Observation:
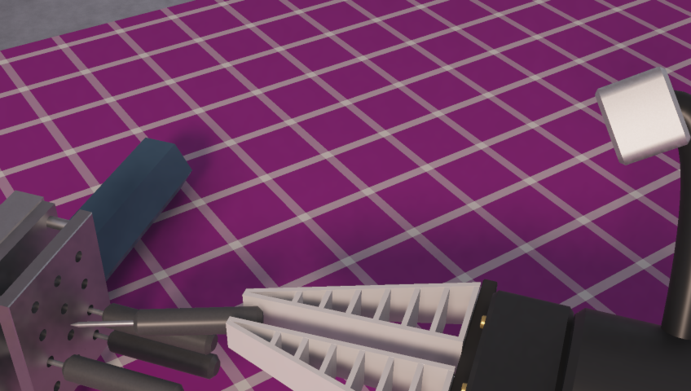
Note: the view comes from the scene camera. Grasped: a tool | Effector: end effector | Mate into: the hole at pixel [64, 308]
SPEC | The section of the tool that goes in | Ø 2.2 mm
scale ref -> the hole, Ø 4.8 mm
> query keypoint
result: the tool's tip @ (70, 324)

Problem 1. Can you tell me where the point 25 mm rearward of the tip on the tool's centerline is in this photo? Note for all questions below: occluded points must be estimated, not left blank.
(134, 323)
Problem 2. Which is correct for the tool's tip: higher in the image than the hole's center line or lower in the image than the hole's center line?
lower
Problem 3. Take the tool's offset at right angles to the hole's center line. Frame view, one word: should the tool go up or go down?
up
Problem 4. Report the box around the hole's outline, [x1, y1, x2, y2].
[61, 303, 67, 314]
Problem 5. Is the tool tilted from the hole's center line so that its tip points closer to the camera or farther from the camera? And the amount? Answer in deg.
11° closer
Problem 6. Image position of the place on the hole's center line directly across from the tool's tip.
(82, 313)
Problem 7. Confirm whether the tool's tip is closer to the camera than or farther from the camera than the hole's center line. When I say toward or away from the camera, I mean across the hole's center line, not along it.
closer
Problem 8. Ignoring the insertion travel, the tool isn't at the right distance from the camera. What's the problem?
It's too close to the camera.
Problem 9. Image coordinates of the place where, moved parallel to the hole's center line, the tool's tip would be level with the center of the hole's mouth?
(52, 319)
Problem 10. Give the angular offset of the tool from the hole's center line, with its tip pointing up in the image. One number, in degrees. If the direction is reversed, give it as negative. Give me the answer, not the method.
-16
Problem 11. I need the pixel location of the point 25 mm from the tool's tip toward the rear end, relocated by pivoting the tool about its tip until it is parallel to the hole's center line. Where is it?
(127, 340)
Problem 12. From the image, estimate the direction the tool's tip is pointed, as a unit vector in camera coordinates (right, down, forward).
[-1.00, 0.03, -0.02]
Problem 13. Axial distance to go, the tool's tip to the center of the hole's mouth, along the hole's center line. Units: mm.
8.4 mm
